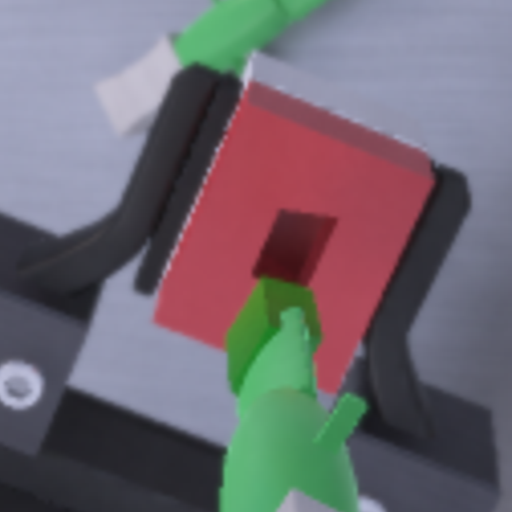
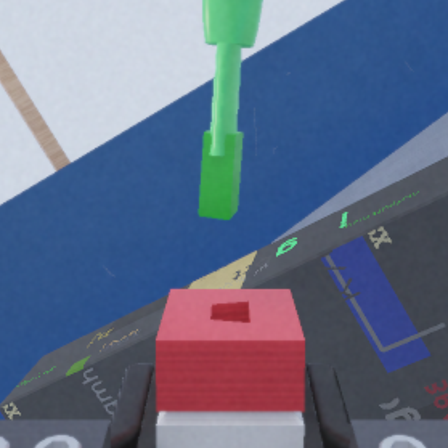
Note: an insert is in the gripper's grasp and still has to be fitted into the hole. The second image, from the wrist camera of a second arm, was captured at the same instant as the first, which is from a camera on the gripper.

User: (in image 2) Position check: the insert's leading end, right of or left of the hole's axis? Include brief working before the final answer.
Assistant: Tip at [217, 214], hole at [230, 311]
Gap along the axis ≈ 14.7 mm
Pushed straight in, it lands at [218, 315]
Its miss has a component of 12.1 px left
Scale that way ≈ 6.9 px/mm
Offset = 12.1 / 6.9 = 1.8 mm
Answer: left

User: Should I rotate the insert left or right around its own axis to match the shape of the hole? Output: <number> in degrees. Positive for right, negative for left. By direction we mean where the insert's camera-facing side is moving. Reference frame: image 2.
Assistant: 8

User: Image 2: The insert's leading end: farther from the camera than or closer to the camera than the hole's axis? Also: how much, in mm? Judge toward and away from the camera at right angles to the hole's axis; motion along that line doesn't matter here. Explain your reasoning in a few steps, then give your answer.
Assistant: Image 2: tip at [217, 214], hole at [230, 311]
Image 1: tip at [265, 316], hole at [291, 252]
Let g be the gap along the axis, d the offset away from image 2's camera, and s the offset to the right in image 2
s ≈ -1.8 mm
In image 2 it looks 13.5 mm out along the axis: 0.95 g + 0.31 d = 13.5
In image 1 it looks 5.6 mm out along the axis: 0.33 g - 0.88 d + 0.34 s = 5.6
Solving: g = 14.7 mm, d = -1.5 mm
Answer: closer, 1.5 mm

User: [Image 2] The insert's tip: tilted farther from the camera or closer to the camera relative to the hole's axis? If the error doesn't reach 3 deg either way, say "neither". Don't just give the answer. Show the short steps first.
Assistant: If it were straight, the insert would be seen about 80° from end-on
It's seen about 81° from end-on
Its rear end leans 81 - 80 = 1° farther from the camera, so its tip points closer to the camera
Answer: neither

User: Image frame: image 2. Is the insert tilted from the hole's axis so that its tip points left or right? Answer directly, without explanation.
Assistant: left

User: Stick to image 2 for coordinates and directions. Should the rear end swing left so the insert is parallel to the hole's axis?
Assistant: yes
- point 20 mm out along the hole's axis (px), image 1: [290, 331]
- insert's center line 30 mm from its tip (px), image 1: [285, 474]
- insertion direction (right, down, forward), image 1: [-0.02, -0.24, 0.97]
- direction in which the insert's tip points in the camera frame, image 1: [-0.09, -0.25, 0.96]
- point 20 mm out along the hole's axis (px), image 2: [230, 175]
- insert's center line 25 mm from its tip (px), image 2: [230, 36]
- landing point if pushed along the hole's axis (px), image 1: [268, 259]

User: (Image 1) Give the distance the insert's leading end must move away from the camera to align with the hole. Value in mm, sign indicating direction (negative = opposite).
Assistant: -0.8

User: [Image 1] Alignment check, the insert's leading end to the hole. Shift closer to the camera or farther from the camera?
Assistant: closer
